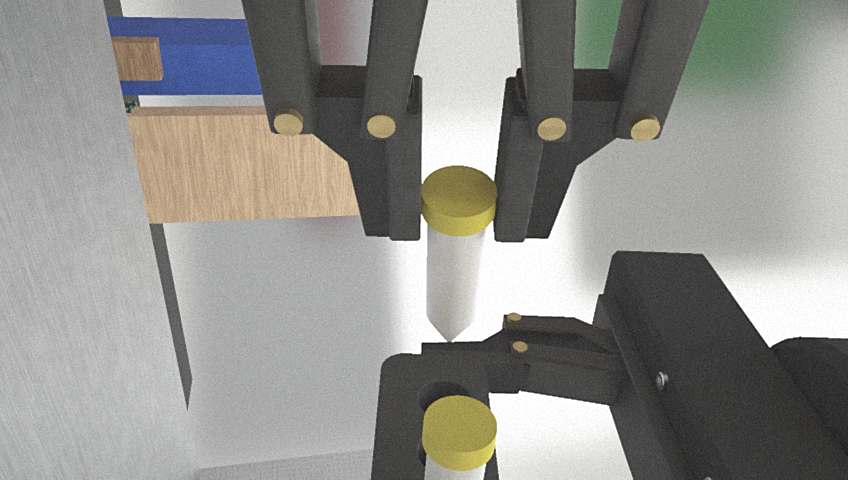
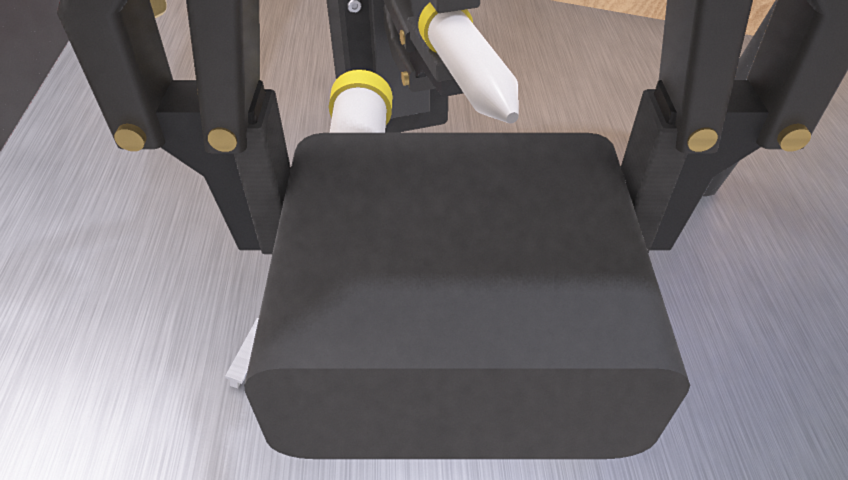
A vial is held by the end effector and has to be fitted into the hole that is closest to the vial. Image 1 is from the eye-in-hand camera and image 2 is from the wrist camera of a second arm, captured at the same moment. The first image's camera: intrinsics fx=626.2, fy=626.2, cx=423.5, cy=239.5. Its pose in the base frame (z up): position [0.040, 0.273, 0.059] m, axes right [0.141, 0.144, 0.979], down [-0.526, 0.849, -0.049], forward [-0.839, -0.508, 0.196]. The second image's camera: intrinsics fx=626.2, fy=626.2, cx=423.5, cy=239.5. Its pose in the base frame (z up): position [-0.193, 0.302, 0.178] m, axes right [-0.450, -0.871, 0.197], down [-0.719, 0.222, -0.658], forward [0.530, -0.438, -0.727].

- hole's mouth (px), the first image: (445, 398)
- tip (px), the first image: (449, 336)
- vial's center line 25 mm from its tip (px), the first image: (453, 274)
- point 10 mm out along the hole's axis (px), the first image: (448, 371)
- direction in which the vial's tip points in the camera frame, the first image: [-0.01, 0.67, 0.74]
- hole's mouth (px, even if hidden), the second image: (518, 176)
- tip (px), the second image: (512, 117)
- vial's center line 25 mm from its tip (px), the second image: (474, 65)
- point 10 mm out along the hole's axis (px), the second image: (514, 146)
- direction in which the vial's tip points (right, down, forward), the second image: [0.30, 0.67, -0.68]
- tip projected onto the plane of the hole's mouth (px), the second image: (521, 178)
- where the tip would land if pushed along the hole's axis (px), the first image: (442, 396)
